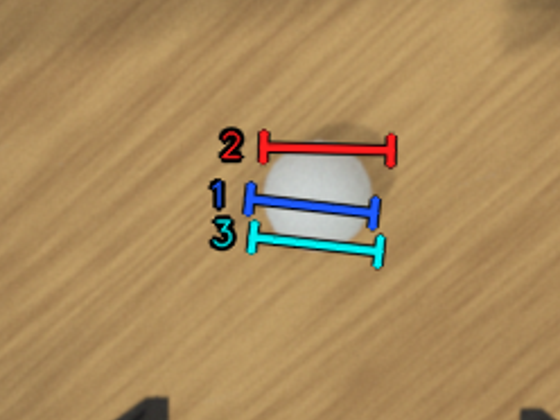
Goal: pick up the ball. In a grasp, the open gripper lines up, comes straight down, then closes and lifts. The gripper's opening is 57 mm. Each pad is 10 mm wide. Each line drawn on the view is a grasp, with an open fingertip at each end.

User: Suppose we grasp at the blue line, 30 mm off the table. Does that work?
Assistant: Yes
